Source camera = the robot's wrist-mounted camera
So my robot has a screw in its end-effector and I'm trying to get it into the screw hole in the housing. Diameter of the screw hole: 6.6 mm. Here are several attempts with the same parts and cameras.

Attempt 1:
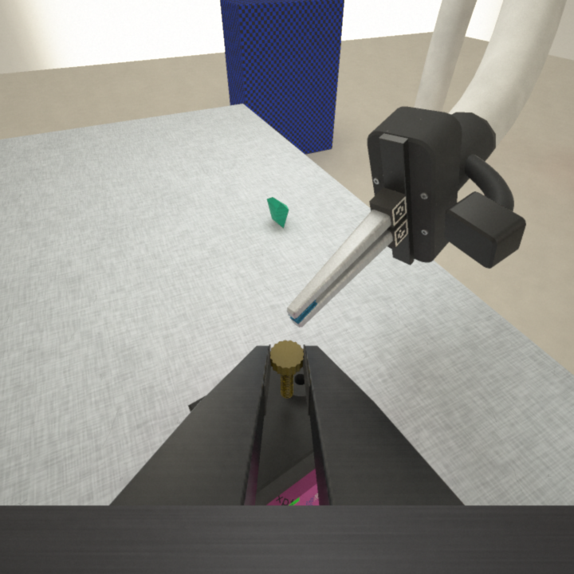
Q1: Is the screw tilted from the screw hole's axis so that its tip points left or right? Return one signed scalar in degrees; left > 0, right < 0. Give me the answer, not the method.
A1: 0.0

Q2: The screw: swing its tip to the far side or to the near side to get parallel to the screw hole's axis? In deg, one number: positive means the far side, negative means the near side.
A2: 0.0

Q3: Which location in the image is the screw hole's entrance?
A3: (300, 379)

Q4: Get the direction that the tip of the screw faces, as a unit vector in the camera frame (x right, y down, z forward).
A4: [0.00, 0.73, 0.69]

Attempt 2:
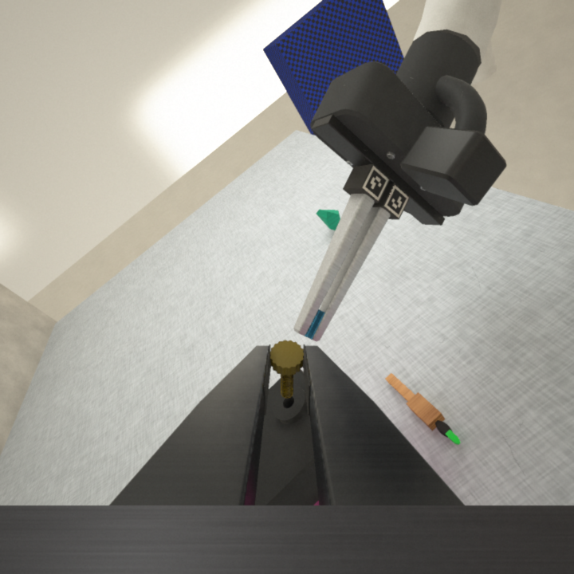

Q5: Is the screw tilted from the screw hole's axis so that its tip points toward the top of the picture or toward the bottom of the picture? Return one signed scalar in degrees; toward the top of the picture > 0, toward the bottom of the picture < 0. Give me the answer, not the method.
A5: -22.3

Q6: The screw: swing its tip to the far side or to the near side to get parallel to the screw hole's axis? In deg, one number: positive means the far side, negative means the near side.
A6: -24.2

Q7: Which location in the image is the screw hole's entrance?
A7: (288, 402)

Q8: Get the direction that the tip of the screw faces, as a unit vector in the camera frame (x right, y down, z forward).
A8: [0.00, 0.73, 0.69]

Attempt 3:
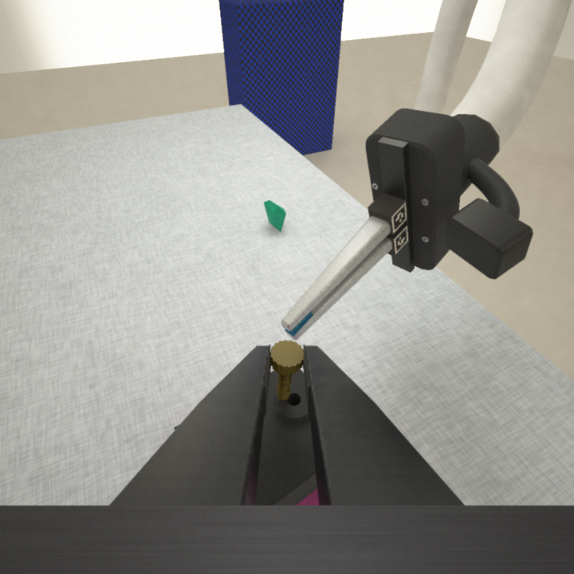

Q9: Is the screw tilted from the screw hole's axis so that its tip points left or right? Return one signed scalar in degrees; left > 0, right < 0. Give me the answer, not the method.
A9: +3.8

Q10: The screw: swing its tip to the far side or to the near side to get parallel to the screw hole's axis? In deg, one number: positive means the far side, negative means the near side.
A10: +2.9

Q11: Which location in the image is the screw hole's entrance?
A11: (294, 399)

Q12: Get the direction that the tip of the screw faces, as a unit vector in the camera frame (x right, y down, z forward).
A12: [-0.07, 0.76, 0.65]

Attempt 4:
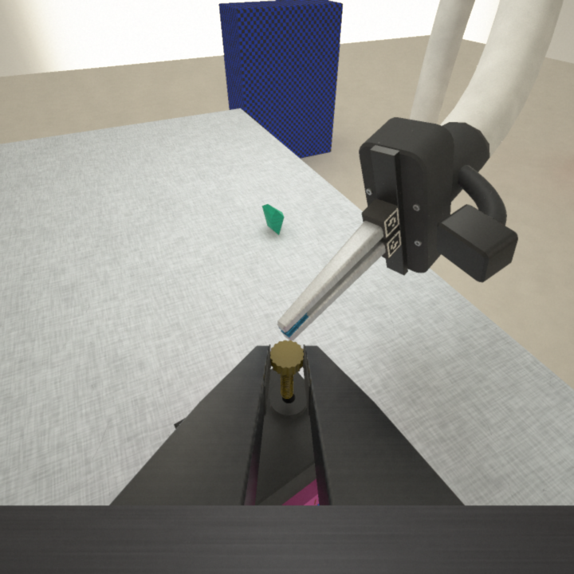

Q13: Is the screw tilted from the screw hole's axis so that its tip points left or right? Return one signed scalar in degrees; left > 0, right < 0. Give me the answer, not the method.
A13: 0.0

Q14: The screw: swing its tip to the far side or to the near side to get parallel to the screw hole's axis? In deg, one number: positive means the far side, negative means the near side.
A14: 0.0

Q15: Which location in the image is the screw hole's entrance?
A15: (288, 397)

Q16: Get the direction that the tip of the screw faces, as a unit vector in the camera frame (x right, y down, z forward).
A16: [0.00, 0.73, 0.68]

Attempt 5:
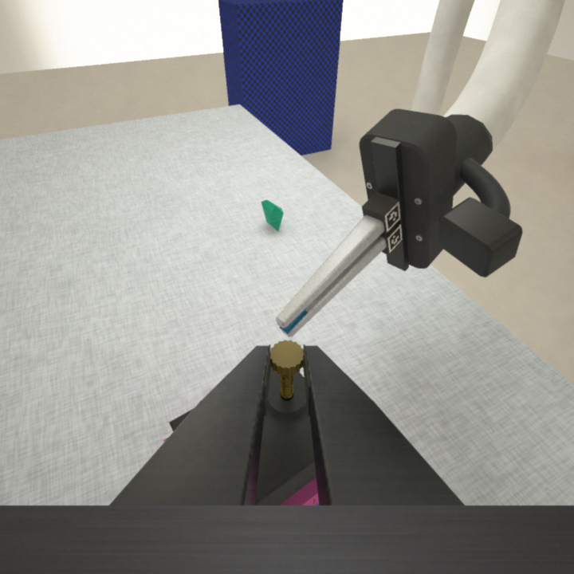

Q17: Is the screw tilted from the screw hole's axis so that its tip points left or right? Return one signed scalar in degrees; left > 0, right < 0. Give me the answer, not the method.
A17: 0.0

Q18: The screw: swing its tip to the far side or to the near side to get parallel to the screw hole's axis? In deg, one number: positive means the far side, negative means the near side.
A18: 0.0

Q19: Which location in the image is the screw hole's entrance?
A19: (286, 394)

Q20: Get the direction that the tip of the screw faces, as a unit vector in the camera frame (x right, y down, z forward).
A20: [0.00, 0.73, 0.69]

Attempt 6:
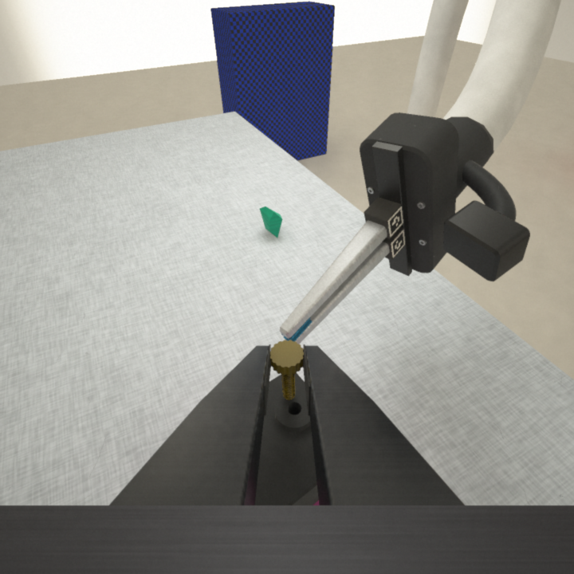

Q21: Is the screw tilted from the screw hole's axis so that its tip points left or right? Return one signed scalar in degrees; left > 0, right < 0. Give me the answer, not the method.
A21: -1.2

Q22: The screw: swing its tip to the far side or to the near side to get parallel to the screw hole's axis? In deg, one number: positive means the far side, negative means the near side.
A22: +1.0

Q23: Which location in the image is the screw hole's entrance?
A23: (294, 408)

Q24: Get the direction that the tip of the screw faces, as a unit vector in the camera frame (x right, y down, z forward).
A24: [0.04, 0.75, 0.66]

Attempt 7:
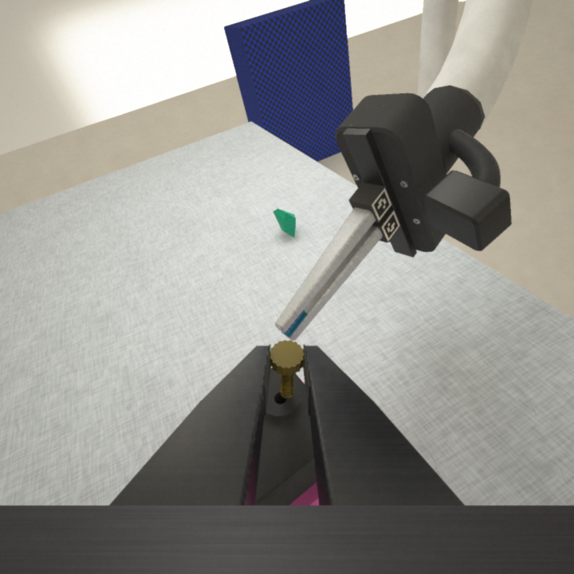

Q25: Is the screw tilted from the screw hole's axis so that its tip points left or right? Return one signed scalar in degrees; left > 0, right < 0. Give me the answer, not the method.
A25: +10.5

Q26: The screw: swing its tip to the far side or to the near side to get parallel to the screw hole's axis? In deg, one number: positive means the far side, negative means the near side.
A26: -4.8

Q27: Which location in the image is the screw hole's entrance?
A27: (280, 397)

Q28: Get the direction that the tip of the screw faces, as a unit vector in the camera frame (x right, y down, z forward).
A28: [0.00, 0.73, 0.69]

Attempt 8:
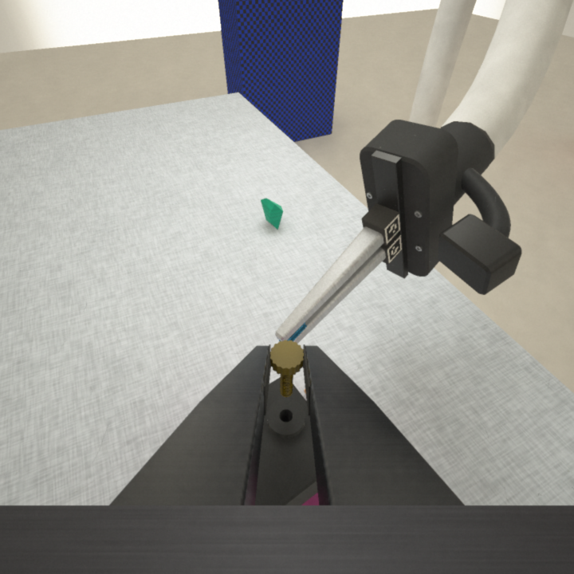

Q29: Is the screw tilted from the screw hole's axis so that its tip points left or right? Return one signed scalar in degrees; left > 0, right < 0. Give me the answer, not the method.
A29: +0.5

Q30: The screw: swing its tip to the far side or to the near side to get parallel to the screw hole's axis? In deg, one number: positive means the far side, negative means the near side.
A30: +1.1

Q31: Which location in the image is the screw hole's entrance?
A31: (286, 415)

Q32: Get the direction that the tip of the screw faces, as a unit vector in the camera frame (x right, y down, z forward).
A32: [-0.01, 0.71, 0.70]
